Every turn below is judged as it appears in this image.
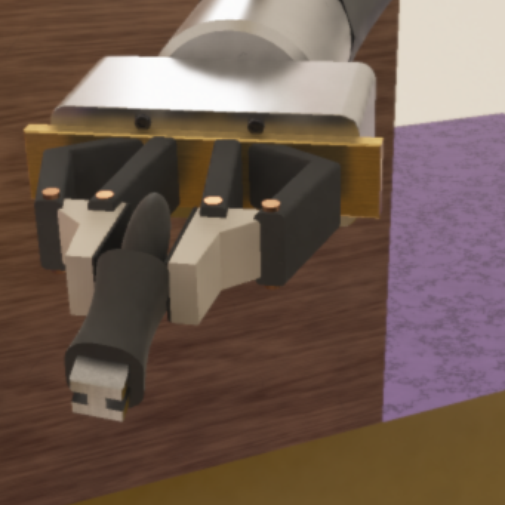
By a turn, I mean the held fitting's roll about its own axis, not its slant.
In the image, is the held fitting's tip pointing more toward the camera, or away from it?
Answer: toward
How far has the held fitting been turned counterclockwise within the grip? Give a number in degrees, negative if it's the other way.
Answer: -8
